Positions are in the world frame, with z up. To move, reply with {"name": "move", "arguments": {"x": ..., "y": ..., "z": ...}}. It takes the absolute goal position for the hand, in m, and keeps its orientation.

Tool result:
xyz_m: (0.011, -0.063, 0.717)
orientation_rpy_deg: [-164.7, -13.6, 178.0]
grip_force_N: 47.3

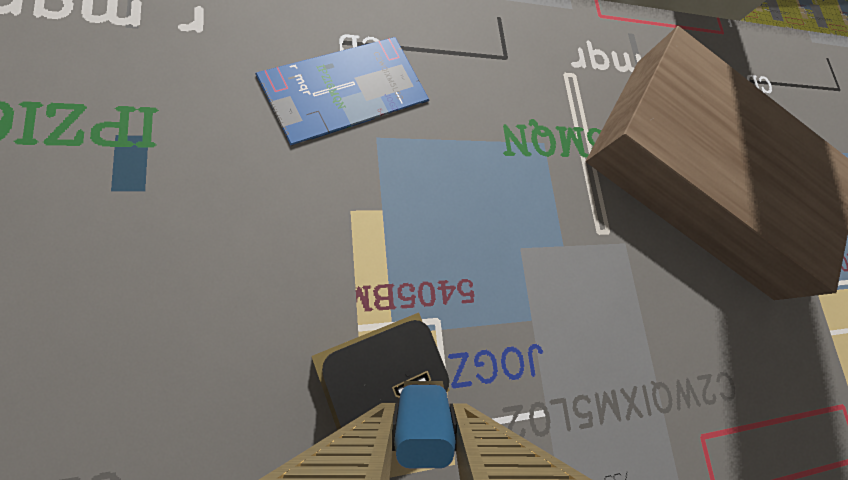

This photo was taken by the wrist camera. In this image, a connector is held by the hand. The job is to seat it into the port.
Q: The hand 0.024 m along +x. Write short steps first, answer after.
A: Now at (0.011, -0.063, 0.717)
Move by (0.024, 0.000, 0.000)
x: 0.011 + 0.024 = 0.035
y: -0.063 + 0.000 = -0.063
z: 0.717 + 0.000 = 0.717
=> {"name": "move", "arguments": {"x": 0.035, "y": -0.063, "z": 0.717}}
